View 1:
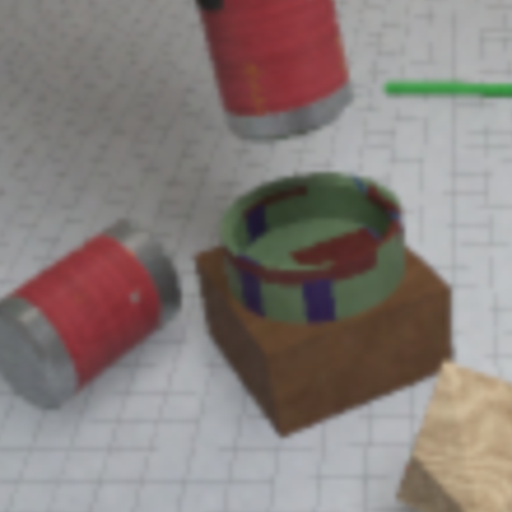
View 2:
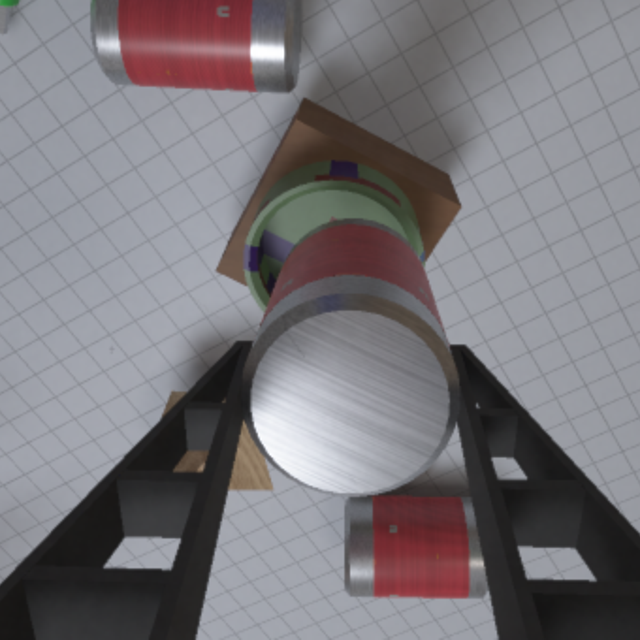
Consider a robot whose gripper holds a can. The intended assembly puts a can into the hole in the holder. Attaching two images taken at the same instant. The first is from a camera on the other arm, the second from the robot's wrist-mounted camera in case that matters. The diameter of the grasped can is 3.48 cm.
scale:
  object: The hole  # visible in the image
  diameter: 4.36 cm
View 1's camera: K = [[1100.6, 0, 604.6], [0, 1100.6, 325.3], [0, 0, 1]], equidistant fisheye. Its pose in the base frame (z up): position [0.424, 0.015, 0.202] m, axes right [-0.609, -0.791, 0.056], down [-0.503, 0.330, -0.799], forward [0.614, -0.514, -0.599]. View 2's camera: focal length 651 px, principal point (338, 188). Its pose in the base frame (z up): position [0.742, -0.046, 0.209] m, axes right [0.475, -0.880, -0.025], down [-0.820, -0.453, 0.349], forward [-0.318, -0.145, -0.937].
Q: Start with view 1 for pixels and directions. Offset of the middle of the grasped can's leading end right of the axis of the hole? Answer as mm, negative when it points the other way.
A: -2.4
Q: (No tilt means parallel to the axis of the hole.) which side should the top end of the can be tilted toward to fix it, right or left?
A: right
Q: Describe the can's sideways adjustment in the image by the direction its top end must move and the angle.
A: Right, 8°
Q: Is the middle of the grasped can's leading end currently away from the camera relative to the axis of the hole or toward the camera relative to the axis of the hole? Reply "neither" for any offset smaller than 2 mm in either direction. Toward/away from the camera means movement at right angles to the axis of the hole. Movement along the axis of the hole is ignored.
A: Away
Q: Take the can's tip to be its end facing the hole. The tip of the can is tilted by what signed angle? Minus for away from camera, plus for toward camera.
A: +6°
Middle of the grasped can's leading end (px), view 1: (292, 117)
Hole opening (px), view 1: (311, 217)
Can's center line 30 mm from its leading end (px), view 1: (267, 11)
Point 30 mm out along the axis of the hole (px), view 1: (301, 118)
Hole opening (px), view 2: (333, 265)
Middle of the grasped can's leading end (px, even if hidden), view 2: (353, 287)
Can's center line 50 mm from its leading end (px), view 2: (350, 391)
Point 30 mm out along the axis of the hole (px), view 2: (329, 324)
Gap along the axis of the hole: 26.3 mm
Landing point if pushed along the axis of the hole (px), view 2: (353, 240)
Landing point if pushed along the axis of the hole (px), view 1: (300, 201)
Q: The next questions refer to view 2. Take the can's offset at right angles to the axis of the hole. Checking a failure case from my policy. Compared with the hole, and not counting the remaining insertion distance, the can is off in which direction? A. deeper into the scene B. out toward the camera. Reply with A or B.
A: B
